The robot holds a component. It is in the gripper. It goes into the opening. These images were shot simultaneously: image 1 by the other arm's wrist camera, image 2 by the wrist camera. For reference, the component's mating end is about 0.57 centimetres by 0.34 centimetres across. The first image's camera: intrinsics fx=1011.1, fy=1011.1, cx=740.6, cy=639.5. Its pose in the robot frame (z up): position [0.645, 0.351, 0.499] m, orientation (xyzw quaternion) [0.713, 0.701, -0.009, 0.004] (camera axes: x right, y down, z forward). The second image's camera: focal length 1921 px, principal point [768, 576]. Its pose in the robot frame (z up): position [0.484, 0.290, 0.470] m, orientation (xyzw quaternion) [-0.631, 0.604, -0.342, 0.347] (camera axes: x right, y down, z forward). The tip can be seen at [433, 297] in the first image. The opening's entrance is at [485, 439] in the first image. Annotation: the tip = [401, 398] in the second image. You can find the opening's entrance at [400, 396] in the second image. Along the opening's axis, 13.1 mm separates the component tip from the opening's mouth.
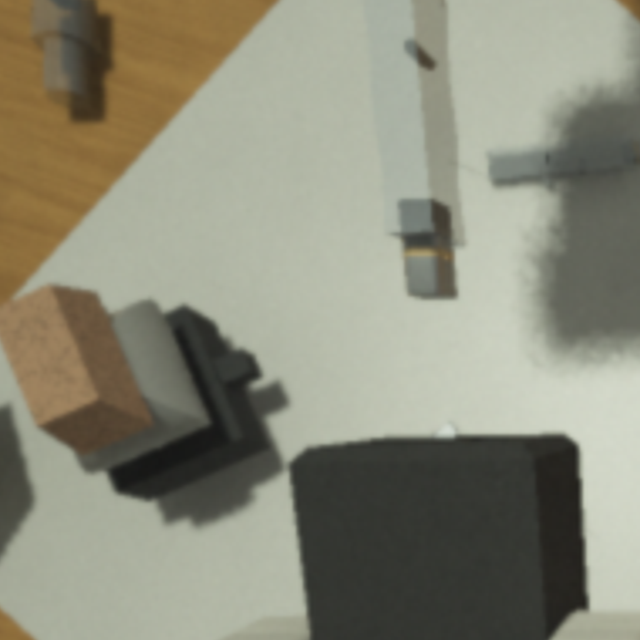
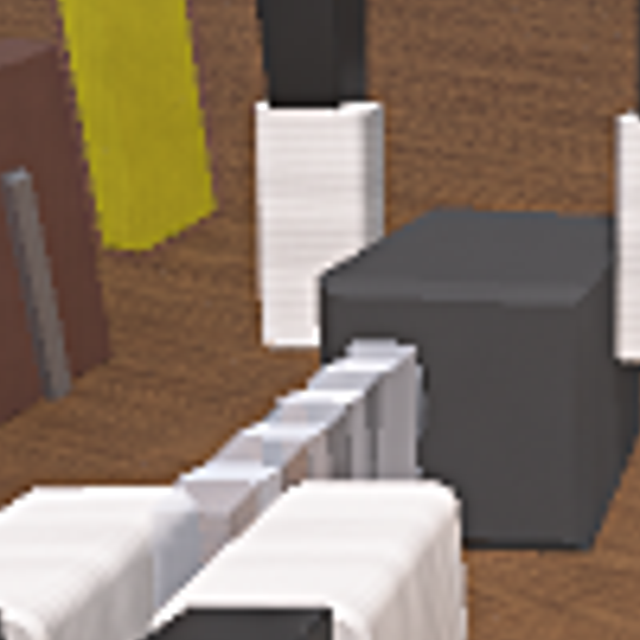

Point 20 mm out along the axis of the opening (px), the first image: [467, 221]
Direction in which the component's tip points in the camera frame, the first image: [0.02, 0.97, 0.24]
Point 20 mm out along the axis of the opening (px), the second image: [340, 454]
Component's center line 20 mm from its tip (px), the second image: [336, 462]
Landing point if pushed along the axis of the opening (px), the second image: [436, 364]
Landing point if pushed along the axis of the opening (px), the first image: [446, 441]

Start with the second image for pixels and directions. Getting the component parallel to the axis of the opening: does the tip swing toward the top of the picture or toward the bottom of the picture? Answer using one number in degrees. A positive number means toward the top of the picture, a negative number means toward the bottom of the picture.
0

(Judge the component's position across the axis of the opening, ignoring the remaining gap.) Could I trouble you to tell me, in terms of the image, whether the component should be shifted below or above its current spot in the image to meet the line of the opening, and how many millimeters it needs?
Below, 3 mm

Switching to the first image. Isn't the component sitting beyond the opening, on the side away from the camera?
No

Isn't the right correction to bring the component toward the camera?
No
